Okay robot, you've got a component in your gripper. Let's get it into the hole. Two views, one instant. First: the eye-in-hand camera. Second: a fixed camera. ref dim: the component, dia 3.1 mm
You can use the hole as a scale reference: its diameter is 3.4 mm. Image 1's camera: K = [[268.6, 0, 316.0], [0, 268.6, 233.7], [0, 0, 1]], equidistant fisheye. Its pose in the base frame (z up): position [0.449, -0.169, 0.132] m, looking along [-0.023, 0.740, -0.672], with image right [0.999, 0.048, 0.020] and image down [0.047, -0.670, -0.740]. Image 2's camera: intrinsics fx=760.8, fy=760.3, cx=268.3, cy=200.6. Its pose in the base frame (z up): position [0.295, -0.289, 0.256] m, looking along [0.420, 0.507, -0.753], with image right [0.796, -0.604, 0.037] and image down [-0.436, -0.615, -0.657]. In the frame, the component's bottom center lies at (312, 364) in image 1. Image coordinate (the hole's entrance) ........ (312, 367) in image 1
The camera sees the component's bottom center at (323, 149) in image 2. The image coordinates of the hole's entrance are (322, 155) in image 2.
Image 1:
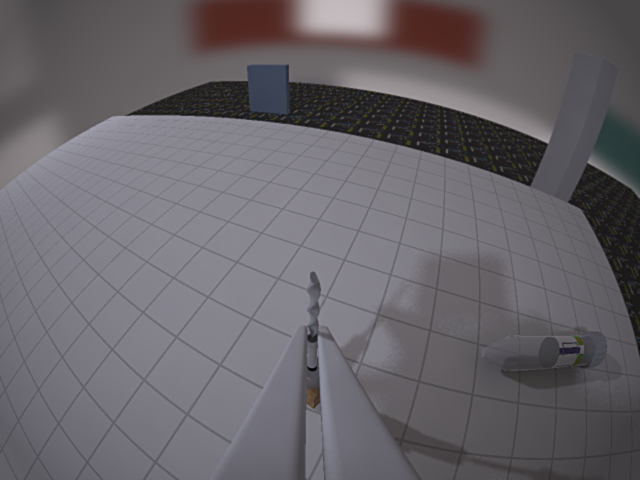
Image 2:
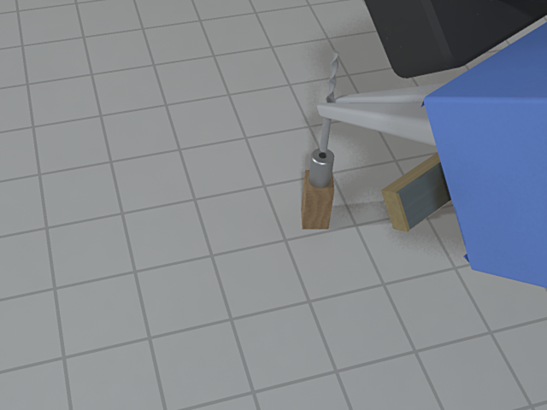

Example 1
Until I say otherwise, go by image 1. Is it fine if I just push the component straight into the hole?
Yes. It's lined up and straight, so guide it straight in.
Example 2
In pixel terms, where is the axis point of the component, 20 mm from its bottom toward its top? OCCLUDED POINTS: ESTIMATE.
(312, 340)
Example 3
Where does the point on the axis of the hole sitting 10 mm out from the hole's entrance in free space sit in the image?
(312, 357)
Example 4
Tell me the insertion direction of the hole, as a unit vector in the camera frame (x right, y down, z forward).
[-0.02, 0.74, 0.67]
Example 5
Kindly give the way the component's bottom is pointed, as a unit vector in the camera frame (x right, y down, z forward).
[-0.02, 0.74, 0.67]
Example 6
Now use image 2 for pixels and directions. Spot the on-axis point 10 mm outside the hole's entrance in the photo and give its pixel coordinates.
(325, 137)
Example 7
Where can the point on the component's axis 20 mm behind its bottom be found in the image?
(328, 112)
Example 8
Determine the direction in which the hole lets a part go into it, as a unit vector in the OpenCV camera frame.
[-0.04, 0.66, 0.75]
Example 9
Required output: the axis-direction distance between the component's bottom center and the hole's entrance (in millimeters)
3
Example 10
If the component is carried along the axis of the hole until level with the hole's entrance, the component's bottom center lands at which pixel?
(322, 155)
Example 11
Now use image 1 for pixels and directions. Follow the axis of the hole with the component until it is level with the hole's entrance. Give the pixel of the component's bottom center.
(311, 367)
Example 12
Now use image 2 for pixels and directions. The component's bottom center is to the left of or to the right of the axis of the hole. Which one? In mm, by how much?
0 mm
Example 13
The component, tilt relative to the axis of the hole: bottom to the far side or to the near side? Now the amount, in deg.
0°
